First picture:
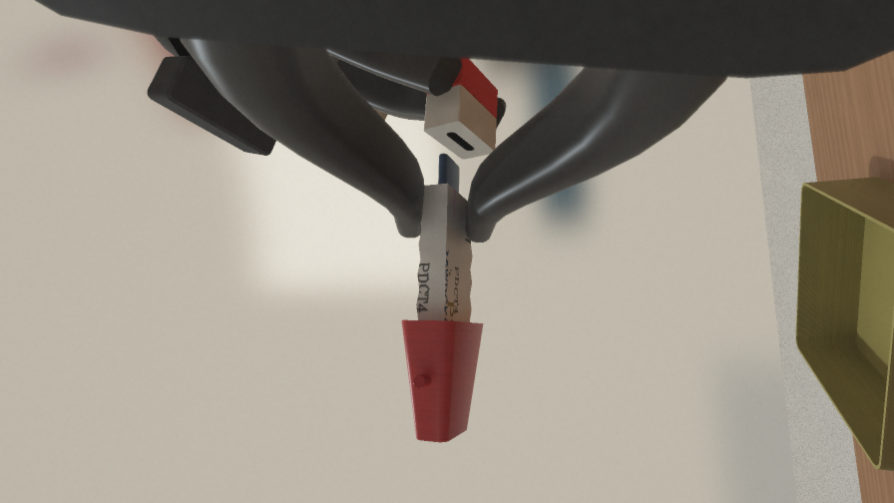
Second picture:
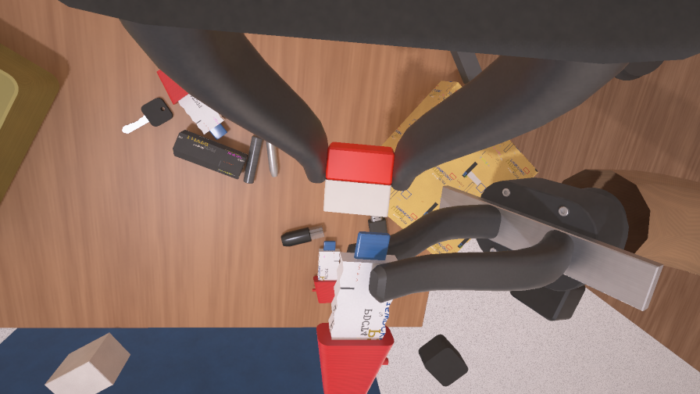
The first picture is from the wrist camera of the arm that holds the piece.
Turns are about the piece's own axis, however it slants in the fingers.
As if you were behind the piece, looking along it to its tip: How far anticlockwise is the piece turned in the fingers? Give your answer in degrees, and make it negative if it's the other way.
21.0
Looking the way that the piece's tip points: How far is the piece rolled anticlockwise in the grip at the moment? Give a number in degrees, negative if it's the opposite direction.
21.0
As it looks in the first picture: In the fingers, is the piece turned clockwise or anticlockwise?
anticlockwise
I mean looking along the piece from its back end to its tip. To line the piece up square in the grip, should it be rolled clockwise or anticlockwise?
clockwise
